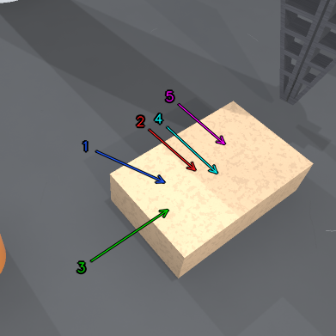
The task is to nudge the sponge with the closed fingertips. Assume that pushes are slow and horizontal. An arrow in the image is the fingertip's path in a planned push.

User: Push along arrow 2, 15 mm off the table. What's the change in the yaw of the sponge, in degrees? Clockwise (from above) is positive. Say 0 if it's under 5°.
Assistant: 0
